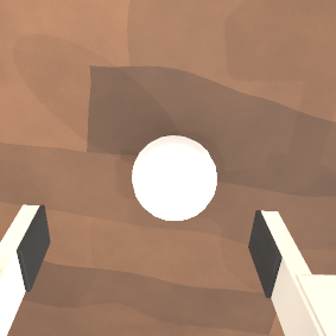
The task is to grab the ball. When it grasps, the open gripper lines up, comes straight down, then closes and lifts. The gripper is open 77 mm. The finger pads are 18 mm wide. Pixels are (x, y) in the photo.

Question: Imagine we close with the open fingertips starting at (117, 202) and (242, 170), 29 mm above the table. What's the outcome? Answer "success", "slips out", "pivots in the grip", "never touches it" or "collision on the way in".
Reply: success
